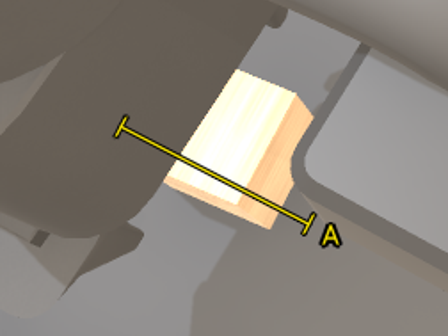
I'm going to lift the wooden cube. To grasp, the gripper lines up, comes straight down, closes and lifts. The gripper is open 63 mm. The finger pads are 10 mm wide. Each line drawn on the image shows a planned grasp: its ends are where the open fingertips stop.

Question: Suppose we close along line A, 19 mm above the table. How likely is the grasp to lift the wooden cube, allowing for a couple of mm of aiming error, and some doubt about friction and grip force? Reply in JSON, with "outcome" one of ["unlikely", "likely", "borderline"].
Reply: {"outcome": "likely"}
